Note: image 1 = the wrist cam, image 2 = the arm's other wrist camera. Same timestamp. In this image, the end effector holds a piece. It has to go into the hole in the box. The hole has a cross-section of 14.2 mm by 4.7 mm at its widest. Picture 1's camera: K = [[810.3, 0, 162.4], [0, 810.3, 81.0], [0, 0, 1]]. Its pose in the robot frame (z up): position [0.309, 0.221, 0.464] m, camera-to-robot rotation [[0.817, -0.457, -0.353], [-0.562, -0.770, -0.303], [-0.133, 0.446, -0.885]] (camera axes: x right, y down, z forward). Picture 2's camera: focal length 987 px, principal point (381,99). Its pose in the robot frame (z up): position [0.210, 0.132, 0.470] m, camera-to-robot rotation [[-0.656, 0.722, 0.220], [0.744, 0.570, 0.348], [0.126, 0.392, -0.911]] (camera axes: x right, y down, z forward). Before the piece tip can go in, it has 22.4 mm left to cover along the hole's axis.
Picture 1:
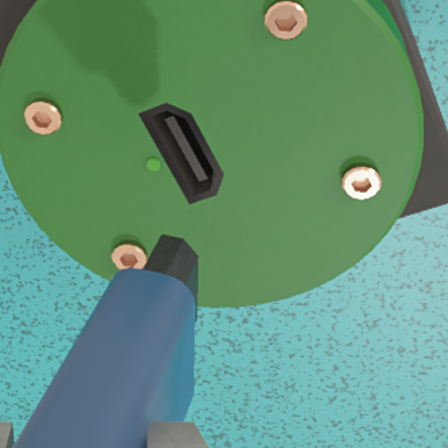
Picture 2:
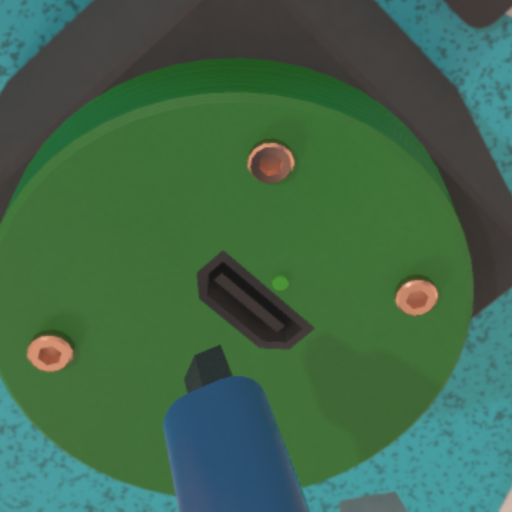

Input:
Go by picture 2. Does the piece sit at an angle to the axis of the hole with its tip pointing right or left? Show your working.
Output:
Tip at (220,406)
10 mm back along its center line: (238,469)
If it were straight, that would be at (218,479)
The difference has a component of 20.2 px right
At about 10.96 px/mm, that's 20.2 / 10.96 = 1.8 mm
Its tail end leans asin(1.8 / 10) = 10° that way, so its tip points left
Answer: left

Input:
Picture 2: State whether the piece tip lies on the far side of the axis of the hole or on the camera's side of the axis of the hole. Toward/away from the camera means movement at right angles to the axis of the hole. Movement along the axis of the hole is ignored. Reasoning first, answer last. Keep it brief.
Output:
Picture 2: tip at (220,406), hole at (250,307)
Picture 1: tip at (180,283), hole at (185,152)
Let g be the gap along the axis, d the offset away from picture 2's camera, and s the offset to the right in picture 2
s ≈ -3.1 mm
In picture 2 it looks 9.7 mm out along the axis: 0.57 g + 0.82 d + 0.02 s = 9.7
In picture 1 it looks 15.4 mm out along the axis: 0.53 g - 0.84 d - 0.13 s = 15.4
Solving: g = 22.4 mm, d = -3.7 mm
Answer: camera's side

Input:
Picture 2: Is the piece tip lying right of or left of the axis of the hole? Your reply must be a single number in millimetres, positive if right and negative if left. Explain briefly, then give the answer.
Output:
Tip at (220,406), hole at (250,307)
Gap along the axis ≈ 22.4 mm
Pushed straight in, it lands at (224,282)
Its miss has a component of 25.5 px left
Scale that way ≈ 8.2 px/mm
Offset = 25.5 / 8.2 = 3.1 mm
Answer: -3.1

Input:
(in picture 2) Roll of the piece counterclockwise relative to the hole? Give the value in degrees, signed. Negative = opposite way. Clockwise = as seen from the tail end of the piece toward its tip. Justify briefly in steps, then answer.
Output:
Across its tip, its midline runs from (199,415) to (241,397)
Matched to the hole, that would run from (204,421) to (236,390)
So it's rolled about 27° clockwise
Answer: -27

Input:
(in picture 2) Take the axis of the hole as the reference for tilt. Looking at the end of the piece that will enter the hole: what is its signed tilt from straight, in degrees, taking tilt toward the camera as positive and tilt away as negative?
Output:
-5°
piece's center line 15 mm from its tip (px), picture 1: (135,376)
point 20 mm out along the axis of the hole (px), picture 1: (168,239)
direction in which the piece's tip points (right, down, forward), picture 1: [0.33, -0.44, 0.83]
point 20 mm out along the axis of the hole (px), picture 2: (250,417)
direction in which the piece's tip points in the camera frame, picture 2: [-0.31, -0.31, 0.90]
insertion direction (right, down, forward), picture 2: [-0.13, -0.39, 0.91]
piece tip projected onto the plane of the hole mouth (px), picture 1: (198,179)

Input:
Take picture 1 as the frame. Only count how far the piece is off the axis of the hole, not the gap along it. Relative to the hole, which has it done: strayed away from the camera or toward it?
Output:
away

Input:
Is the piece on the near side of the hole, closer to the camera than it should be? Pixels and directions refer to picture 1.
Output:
No
